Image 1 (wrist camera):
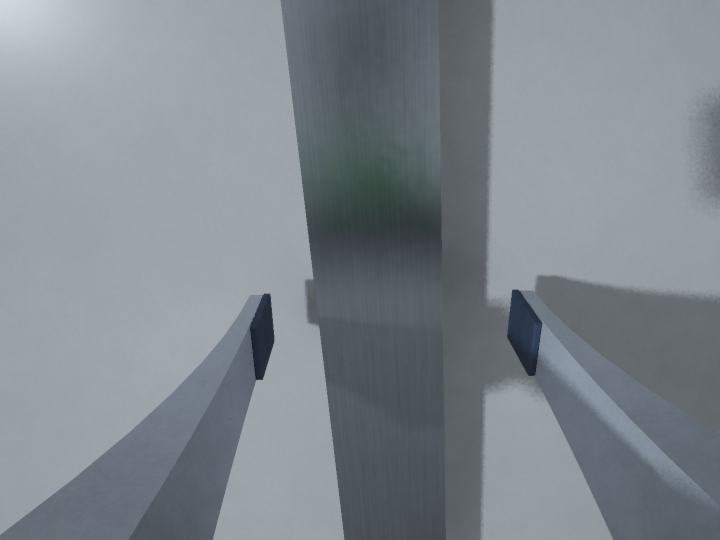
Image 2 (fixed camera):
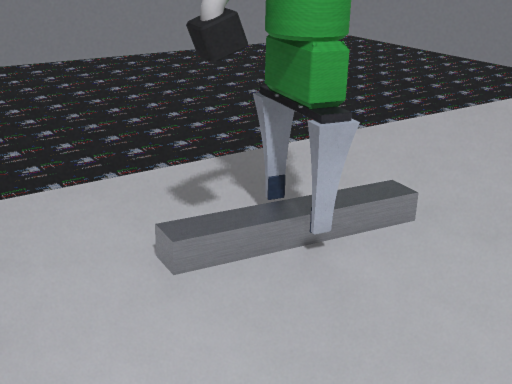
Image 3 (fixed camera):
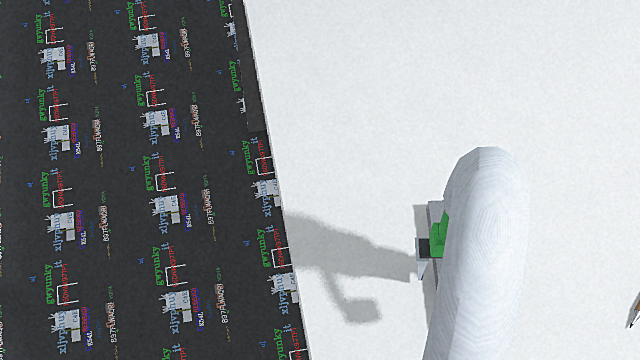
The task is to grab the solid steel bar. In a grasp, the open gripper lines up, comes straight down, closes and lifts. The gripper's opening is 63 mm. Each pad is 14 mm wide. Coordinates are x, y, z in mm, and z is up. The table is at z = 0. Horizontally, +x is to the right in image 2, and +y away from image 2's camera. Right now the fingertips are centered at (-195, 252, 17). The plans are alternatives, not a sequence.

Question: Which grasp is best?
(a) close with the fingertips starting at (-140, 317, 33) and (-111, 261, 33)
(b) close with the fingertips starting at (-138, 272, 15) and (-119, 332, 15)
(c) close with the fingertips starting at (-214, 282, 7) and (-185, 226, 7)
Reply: (c)

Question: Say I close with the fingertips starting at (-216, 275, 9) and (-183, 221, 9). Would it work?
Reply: Yes.

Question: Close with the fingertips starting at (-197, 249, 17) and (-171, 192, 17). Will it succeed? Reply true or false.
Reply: false

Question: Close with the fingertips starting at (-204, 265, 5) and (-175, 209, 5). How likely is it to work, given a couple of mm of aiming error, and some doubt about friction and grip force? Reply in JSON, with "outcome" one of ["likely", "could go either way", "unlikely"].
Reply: {"outcome": "likely"}

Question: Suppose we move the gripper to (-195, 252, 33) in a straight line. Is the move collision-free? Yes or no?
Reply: Yes

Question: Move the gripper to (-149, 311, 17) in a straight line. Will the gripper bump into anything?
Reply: Yes.
